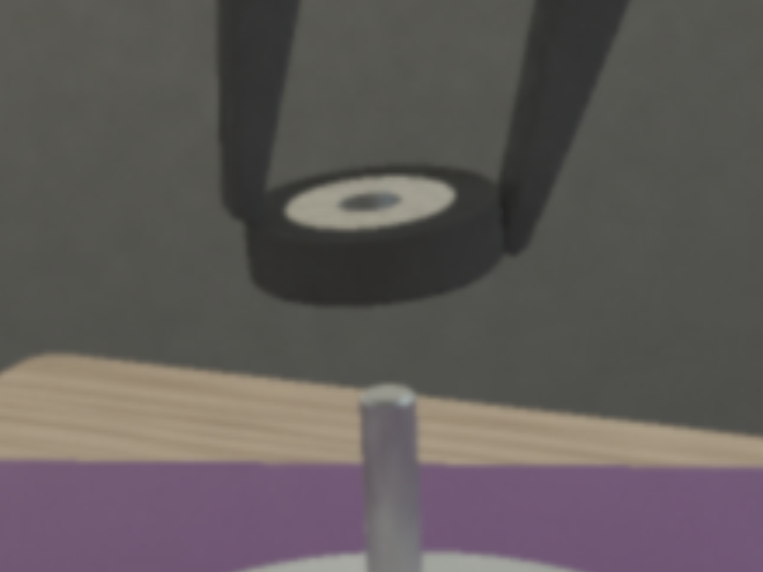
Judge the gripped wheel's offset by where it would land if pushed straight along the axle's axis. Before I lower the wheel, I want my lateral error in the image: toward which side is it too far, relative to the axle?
The left.
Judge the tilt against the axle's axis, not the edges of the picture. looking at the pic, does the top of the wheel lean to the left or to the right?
left
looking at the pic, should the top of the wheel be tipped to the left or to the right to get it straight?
right
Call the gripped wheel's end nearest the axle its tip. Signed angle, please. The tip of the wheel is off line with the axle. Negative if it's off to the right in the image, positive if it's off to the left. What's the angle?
-3°
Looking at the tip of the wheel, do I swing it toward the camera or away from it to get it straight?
Toward
